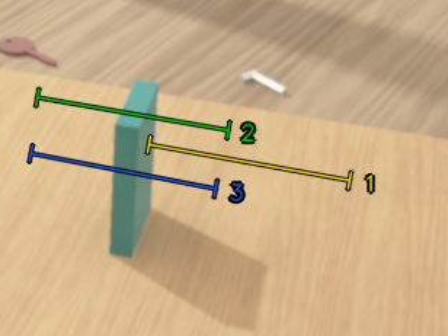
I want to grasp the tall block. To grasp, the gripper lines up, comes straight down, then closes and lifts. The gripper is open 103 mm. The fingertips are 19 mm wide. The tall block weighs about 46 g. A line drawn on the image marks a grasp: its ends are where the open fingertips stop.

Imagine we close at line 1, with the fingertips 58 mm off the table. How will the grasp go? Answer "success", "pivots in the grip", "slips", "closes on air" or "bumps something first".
bumps something first
